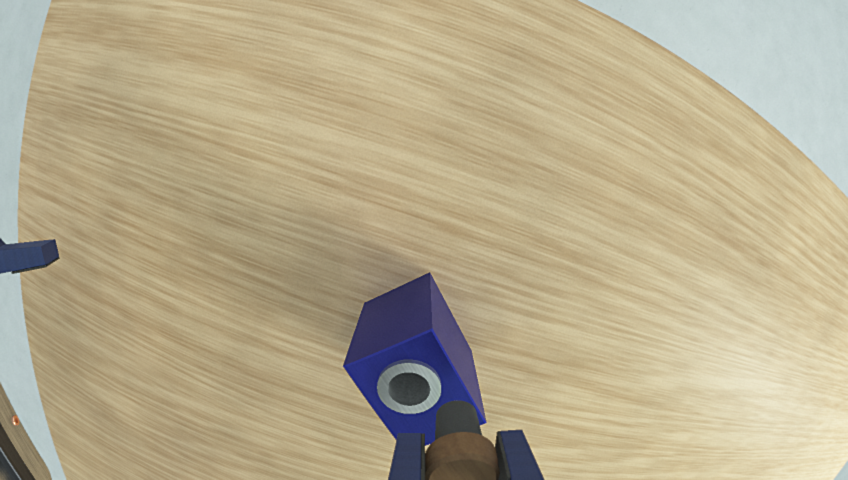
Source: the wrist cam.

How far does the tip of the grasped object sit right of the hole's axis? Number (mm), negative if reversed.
13.6
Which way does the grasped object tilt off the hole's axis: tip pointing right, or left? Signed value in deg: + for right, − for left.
0
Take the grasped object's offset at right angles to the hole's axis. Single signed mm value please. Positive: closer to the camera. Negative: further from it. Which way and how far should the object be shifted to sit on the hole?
-0.6
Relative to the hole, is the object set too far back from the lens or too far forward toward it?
Too far forward toward the lens, 0.6 mm.
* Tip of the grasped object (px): (456, 415)
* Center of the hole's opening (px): (409, 389)
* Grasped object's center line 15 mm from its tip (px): (460, 453)
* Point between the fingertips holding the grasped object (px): (460, 446)
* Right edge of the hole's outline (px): (430, 389)
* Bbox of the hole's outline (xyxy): [388, 372, 430, 405]
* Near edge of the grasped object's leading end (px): (456, 400)
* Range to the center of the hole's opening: 12.7 cm
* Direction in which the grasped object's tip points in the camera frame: [0.00, -0.29, 0.96]
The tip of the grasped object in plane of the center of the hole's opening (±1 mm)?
No
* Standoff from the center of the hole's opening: 14.2 mm
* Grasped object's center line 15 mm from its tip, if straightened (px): (460, 452)
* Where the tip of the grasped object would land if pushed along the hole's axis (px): (453, 386)
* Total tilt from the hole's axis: 2°
